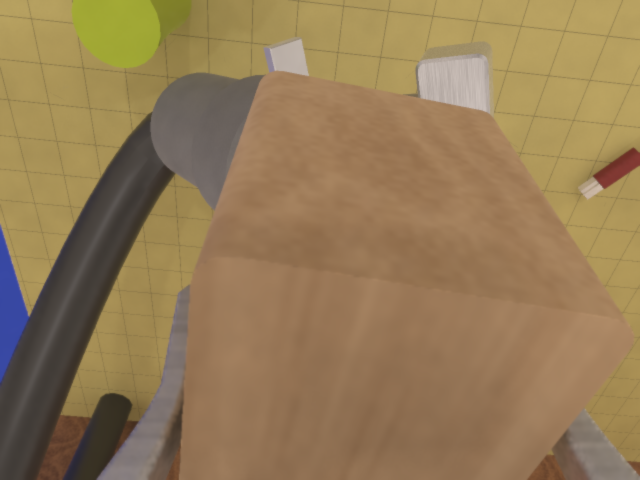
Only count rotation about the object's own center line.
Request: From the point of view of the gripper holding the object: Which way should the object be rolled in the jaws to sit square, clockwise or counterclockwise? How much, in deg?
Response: Counterclockwise, 12°
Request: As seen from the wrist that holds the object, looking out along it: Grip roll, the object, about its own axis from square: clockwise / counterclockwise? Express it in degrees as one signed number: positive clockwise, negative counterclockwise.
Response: 12
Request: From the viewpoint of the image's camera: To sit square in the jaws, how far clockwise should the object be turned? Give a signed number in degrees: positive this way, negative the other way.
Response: -12
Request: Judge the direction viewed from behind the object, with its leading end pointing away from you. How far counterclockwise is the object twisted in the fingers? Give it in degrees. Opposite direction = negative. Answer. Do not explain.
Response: -12
